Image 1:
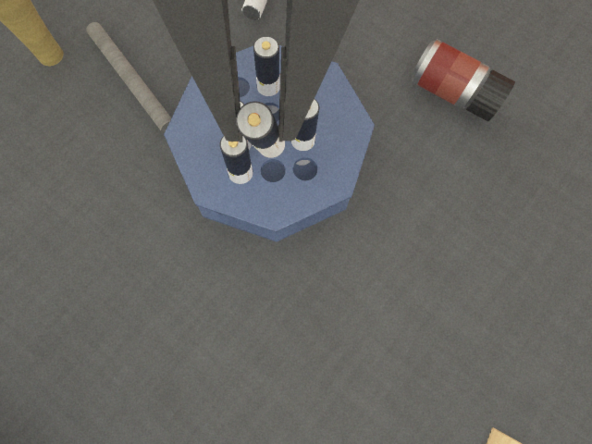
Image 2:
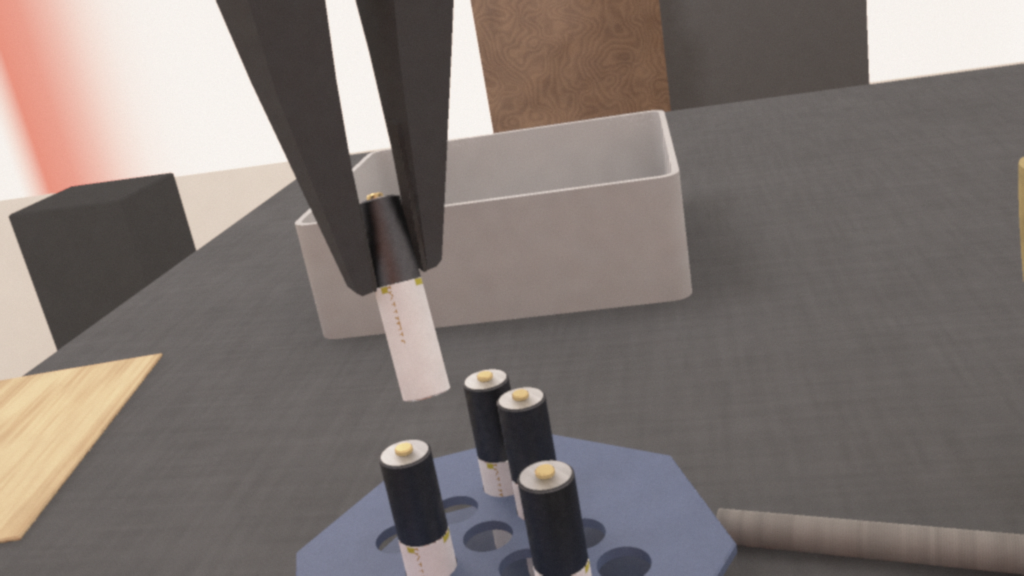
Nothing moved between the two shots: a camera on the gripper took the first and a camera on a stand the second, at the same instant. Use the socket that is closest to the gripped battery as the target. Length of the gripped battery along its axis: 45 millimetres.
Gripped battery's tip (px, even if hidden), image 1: [271, 143]
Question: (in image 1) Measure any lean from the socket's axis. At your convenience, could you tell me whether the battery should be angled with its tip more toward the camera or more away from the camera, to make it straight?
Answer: Toward
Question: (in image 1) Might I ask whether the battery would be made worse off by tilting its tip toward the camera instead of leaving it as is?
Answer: No
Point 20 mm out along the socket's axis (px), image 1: [271, 150]
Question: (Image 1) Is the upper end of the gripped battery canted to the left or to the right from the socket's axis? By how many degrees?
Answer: Left, 5°
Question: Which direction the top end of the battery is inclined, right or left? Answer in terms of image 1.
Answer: It is inclined to the left.
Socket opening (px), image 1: [273, 170]
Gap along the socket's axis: 28.8 mm
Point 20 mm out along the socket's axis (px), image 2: [437, 433]
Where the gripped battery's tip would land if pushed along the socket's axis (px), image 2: [451, 507]
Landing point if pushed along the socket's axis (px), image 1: [273, 173]
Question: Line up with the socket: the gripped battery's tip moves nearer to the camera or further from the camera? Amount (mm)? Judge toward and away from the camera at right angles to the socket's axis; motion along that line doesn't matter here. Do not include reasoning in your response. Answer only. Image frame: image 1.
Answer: Further, 1.5 mm
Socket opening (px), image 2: [454, 509]
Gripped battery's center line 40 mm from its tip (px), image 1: [256, 123]
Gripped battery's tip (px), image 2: [427, 395]
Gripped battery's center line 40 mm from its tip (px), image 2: [380, 217]
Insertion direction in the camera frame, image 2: [0.17, 0.93, 0.34]
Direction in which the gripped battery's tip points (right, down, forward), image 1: [0.05, -0.03, 1.00]
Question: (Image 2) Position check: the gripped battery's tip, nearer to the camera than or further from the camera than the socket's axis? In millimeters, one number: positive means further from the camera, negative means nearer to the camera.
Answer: 1.4
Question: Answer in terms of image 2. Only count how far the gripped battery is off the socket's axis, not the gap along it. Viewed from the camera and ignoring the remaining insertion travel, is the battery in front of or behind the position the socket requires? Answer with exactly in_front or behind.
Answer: behind
